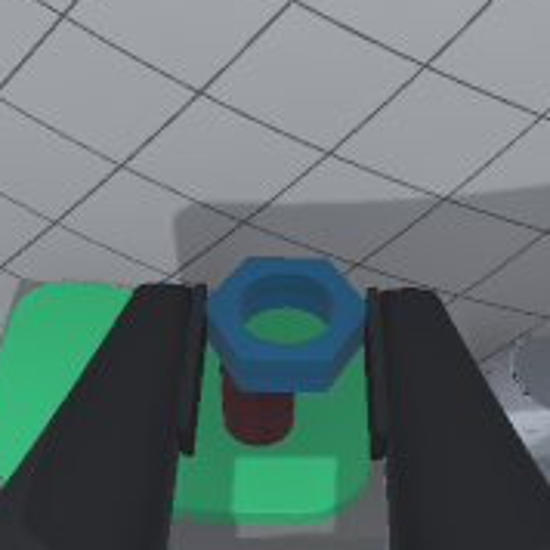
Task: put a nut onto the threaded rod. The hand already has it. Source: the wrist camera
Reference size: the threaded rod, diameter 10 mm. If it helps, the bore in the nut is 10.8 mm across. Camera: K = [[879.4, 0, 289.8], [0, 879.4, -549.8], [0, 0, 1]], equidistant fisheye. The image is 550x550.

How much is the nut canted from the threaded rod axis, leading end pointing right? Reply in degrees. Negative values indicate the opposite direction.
0
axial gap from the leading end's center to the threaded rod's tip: 13.7 mm
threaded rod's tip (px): (257, 364)
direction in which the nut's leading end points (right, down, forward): [-0.02, 1.00, 0.02]
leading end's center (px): (285, 341)
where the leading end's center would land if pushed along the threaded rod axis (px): (284, 387)
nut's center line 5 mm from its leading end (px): (285, 321)
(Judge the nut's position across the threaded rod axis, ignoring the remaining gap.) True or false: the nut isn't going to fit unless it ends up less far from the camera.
False
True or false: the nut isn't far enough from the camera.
True
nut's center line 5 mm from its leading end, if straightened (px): (285, 321)
